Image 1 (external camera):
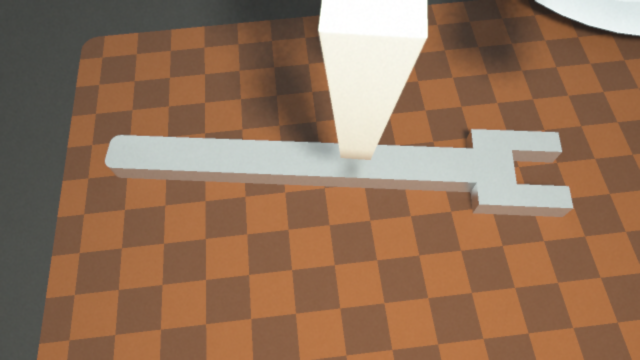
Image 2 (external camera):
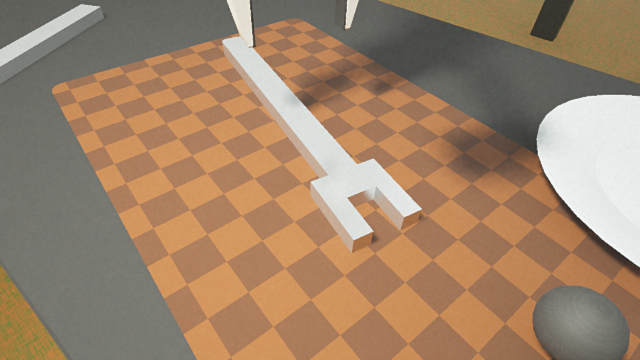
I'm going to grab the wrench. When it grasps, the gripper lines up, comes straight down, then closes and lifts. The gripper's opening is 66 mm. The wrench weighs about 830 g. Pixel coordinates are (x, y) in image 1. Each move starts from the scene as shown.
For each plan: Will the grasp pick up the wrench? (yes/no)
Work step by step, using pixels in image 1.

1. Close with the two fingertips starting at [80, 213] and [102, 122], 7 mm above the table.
Way in: clear.
Between the pads: nothing. They close 4 mm to the side of it.
Answer: no

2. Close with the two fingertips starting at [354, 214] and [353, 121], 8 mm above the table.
Way in: clear.
The fingers overlap it by 6 mm from their tips.
Width at the pads: 23 mm
Once gripped, the pads press on it head-on.
Weight: about 830 g
Center of mass: [353, 165], 1 mm horizontally from the middle of where it's gripped
The pads can hold that.
Answer: yes

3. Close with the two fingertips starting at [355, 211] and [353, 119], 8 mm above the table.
Way in: clear.
The fingers overlap it by 6 mm from their tips.
Width at the pads: 23 mm
Once gripped, the pads press on it head-on.
Weight: about 830 g
Center of mass: [353, 165], 1 mm horizontally from the middle of where it's gripped
The pads can hold that.
Answer: yes

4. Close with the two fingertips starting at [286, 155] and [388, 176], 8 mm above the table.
Way in: a finger hits the wrench at [388, 179].
Answer: no

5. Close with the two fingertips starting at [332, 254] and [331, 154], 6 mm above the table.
Way in: a finger hits the wrench at [321, 148].
Answer: no

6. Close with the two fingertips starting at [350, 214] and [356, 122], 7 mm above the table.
Way in: clear.
The fingers overlap it by 7 mm from their tips.
Width at the pads: 23 mm
Once gripped, the pads press on it head-on.
Weight: about 830 g
Center of mass: [353, 165], 1 mm horizontally from the middle of where it's gripped
The pads can hold that.
Answer: yes

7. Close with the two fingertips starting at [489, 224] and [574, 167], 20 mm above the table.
Way in: clear.
Between the pads: nothing. They close 6 mm short of it.
Answer: no
